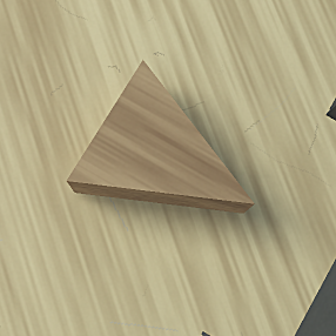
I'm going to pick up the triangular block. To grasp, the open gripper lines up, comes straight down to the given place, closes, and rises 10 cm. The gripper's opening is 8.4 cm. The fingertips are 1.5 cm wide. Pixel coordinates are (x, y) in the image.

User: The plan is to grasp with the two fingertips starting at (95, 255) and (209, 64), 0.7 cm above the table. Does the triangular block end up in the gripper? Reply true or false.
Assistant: true
